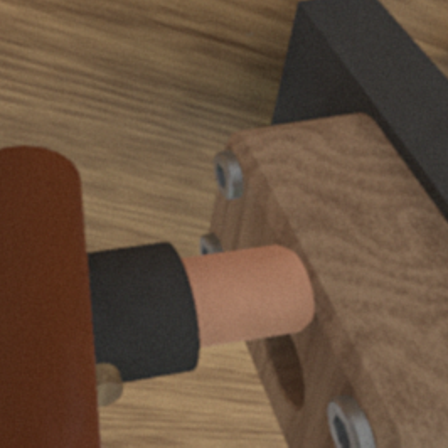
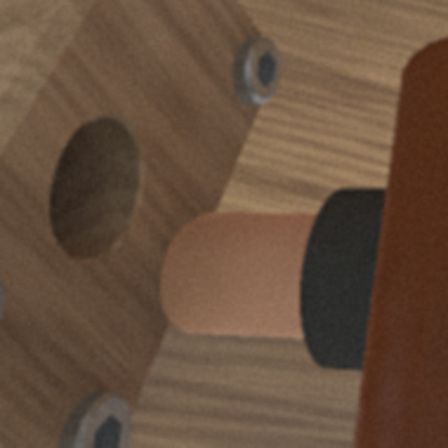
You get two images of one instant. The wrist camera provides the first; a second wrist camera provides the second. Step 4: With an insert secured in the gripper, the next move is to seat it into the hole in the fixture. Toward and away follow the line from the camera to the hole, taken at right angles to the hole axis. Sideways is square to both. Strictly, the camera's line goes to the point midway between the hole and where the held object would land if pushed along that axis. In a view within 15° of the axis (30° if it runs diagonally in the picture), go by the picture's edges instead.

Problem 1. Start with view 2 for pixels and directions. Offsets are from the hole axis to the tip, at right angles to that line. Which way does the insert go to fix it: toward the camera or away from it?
Toward the camera, 13 mm.
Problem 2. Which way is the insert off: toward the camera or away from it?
Away from the camera, 13 mm.
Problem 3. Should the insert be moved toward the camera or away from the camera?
toward the camera
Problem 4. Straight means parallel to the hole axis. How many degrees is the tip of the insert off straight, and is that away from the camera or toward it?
2°, toward the camera
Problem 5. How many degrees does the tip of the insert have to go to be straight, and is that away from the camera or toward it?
2°, away from the camera
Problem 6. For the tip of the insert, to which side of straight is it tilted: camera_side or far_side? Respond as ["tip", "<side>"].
["tip", "camera_side"]
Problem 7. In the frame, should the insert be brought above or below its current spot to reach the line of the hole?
Above
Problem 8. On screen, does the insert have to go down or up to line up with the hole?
Up
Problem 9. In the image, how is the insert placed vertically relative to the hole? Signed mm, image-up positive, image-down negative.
-7 mm
